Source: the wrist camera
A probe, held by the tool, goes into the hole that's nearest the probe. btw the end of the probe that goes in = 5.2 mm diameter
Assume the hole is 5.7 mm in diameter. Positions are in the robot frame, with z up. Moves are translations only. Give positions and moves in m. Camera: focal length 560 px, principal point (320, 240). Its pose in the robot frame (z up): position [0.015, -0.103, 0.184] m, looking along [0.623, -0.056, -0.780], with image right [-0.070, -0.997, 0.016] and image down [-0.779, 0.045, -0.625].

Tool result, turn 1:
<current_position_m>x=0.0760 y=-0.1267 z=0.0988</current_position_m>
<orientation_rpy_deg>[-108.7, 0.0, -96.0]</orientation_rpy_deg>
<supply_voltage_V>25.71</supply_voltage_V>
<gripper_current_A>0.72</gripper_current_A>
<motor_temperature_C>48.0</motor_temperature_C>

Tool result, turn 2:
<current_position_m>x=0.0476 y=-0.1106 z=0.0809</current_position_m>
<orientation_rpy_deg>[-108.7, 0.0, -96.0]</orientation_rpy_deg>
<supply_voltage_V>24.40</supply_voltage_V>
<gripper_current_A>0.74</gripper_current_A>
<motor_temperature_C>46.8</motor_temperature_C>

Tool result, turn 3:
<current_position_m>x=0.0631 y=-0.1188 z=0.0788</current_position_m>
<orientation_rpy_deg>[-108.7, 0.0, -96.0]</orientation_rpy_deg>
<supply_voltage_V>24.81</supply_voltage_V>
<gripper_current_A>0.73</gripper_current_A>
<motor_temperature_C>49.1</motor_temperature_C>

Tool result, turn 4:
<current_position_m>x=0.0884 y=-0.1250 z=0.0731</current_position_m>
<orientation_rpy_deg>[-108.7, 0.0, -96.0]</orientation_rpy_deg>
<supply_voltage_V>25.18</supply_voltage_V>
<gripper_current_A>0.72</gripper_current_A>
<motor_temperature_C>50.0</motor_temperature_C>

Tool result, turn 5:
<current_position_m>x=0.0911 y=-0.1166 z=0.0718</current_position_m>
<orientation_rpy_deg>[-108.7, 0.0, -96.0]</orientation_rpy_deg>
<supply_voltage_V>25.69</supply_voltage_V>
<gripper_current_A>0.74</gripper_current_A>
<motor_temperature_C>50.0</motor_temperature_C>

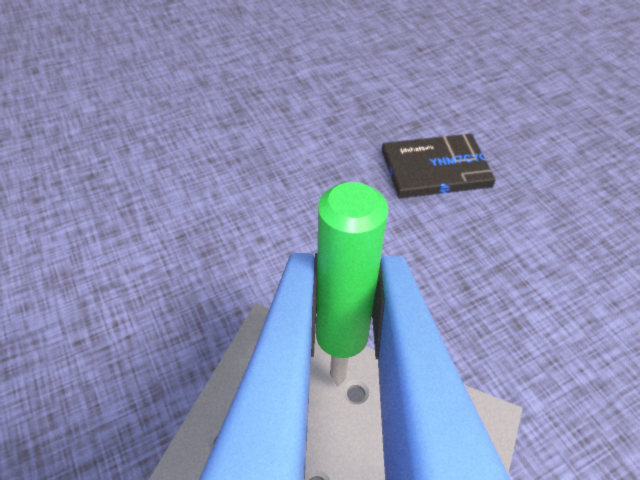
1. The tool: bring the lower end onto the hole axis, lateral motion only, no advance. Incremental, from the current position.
x=-0.0014 y=-0.0056 z=0.0000
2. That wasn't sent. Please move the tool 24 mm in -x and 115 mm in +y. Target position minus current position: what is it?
x=-0.0240 y=0.1150 z=0.0000
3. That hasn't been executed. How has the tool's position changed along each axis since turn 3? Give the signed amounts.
x=0.0280 y=0.0022 z=-0.0070
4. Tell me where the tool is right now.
x=0.0911 y=-0.1166 z=0.0718
